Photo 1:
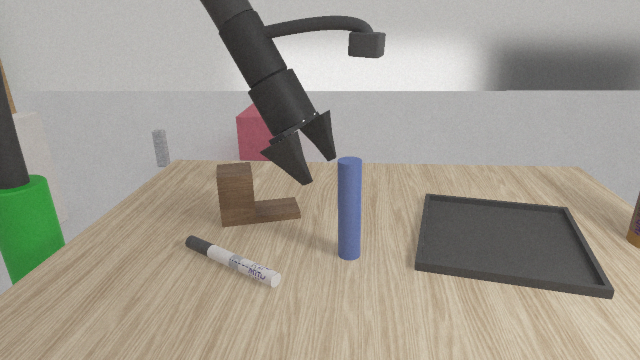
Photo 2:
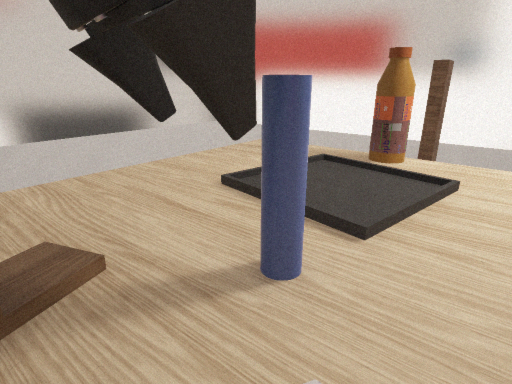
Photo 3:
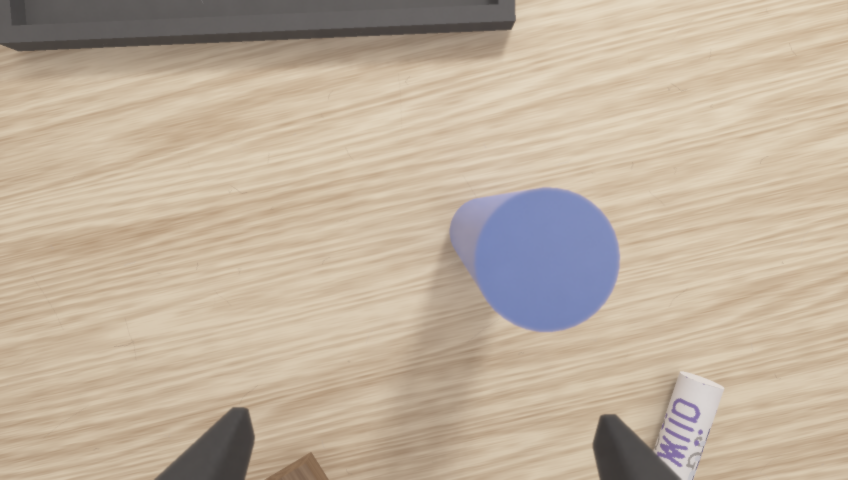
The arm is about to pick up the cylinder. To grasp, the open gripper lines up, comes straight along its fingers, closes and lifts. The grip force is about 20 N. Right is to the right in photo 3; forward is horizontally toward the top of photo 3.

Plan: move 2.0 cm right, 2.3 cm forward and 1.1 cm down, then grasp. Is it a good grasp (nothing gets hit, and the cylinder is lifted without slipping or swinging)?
No
